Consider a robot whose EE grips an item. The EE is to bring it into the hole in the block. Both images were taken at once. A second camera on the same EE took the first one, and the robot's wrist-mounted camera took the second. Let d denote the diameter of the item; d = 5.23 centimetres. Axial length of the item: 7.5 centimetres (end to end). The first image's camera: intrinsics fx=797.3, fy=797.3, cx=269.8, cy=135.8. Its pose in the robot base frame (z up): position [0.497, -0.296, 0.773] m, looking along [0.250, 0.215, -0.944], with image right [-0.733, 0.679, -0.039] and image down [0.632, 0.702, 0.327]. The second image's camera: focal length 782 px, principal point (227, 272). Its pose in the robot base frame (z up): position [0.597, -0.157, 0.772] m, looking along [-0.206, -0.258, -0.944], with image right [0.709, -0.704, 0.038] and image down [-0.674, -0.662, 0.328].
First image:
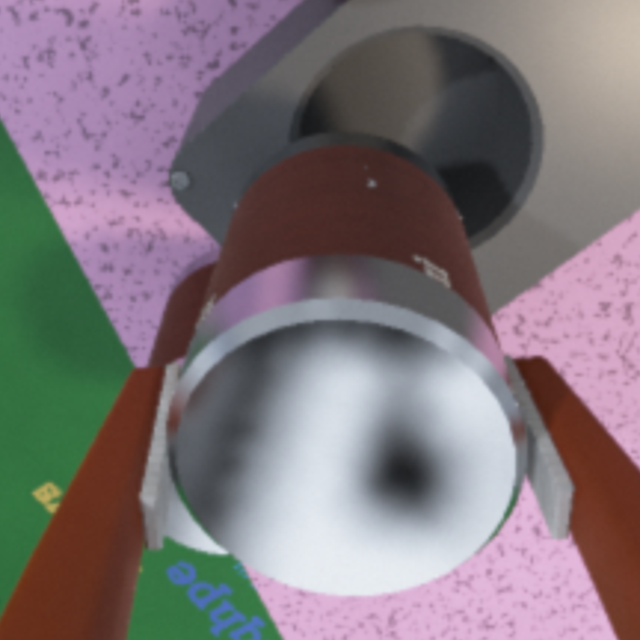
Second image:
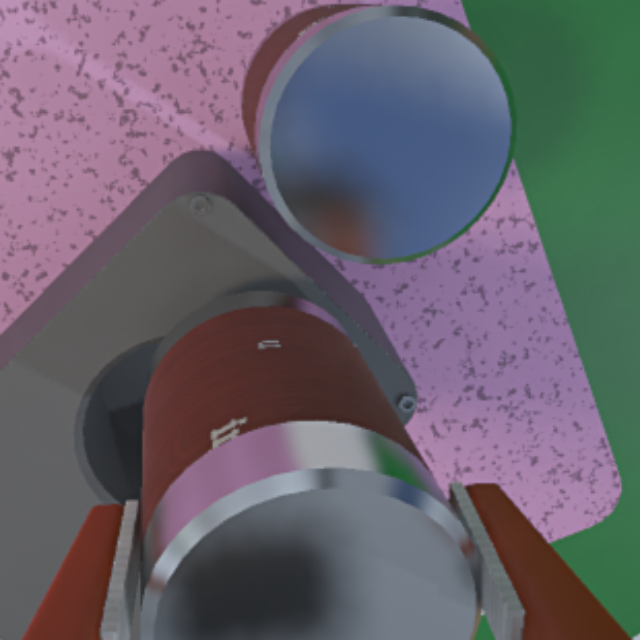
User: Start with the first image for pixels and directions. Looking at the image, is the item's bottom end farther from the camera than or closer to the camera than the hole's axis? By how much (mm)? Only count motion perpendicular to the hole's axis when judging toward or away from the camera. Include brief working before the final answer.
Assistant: The first image: leading end at (345, 235), hole at (414, 151)
The second image: leading end at (254, 391), hole at (190, 439)
Let g be the gap along the axis, d the offset away from the first image's camera, and s the offset to the right in the first image
s ≈ -20.0 mm
In the first image it looks 12.7 mm out along the axis: 0.37 g + 0.92 d + 0.13 s = 12.7
In the second image it looks -11.4 mm out along the axis: 0.52 g - 0.81 d + 0.26 s = -11.4
Solving: g = 8.6 mm, d = 13.2 mm
=> 13.2 mm farther
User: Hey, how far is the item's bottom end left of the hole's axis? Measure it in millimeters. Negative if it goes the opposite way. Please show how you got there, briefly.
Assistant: Leading end at (345, 235), hole at (414, 151)
Gap along the axis ≈ 8.9 mm
Pushed straight in, it lands at (343, 219)
Its miss has a component of 84.9 px left
Scale that way ≈ 4.25 px/mm
Offset = 84.9 / 4.25 = 20.0 mm
=> 20.0
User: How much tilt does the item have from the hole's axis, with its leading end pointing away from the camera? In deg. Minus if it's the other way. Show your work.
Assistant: Leading end at (345, 235)
50 mm back along its center line: (343, 364)
If it were straight, that would be at (359, 365)
The difference has a component of 3.8 px closer to the camera
At about 5.0 px/mm, that's 3.8 / 5.0 = 0.8 mm
Its rear end leans asin(0.8 / 50) = 1° that way, so its leading end points farther from the camera
=> 1
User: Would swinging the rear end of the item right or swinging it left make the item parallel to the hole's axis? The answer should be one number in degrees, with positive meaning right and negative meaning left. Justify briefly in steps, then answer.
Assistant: Leading end at (345, 235)
50 mm back along its center line: (343, 364)
If it were straight, that would be at (359, 365)
The difference has a component of 15.2 px left
At about 5.82 px/mm, that's 15.2 / 5.82 = 2.6 mm
Its rear end leans asin(2.6 / 50) = 3° that way, so its leading end points right
=> 3
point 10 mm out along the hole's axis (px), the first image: (420, 166)
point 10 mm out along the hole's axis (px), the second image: (190, 461)
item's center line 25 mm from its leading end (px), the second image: (269, 447)
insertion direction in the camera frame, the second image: [-0.04, -0.33, 0.94]
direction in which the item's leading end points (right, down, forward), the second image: [-0.09, -0.33, 0.94]
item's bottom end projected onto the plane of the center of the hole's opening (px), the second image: (251, 374)
